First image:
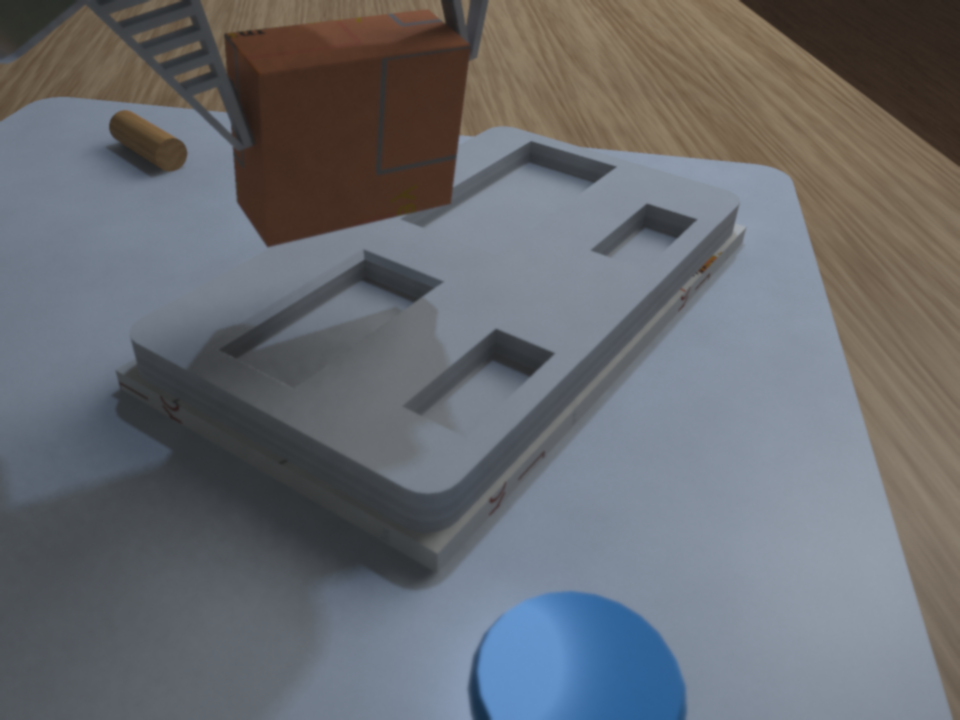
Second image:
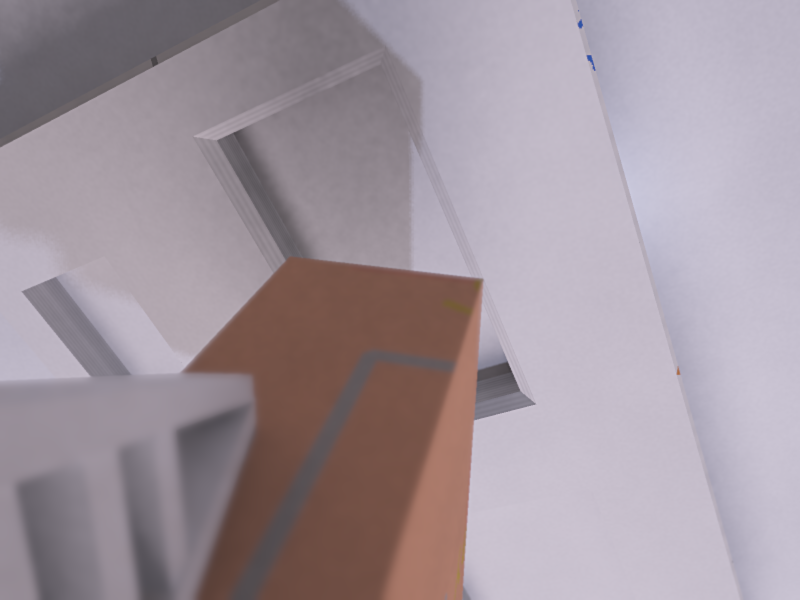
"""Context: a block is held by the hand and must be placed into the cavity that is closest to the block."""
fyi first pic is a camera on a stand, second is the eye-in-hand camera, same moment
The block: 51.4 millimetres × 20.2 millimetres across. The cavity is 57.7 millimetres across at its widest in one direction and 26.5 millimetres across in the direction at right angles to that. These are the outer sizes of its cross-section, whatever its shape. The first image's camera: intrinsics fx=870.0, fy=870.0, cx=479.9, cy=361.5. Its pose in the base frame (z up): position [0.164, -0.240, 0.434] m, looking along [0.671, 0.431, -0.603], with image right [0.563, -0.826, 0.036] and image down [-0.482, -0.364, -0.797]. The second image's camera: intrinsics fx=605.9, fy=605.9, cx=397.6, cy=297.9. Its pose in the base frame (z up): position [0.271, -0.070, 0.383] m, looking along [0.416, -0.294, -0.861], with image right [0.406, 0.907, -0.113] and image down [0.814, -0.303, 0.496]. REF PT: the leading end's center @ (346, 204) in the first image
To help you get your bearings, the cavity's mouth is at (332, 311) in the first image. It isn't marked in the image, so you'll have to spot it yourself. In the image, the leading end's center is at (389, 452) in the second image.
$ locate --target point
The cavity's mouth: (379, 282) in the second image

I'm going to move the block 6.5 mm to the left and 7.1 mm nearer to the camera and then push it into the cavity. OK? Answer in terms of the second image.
Not yet. Swing the block's tail end 8° to the right and 3° nearer to the camera, pivoting on its leading end. Twist it 23° anticlockwise, as seen from its tail end. Then make that move, and push it straight in.
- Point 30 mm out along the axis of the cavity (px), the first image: (324, 211)
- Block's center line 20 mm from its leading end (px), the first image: (348, 135)
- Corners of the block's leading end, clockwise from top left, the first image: (236, 203), (414, 166), (450, 204), (267, 248)
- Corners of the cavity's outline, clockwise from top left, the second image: (211, 144), (378, 67), (521, 398), (380, 435)
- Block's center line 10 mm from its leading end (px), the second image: (363, 517)
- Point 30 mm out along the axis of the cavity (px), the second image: (342, 407)
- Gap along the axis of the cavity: 28.0 mm
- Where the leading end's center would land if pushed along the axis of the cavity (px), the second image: (411, 328)
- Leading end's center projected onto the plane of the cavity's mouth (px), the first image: (352, 294)
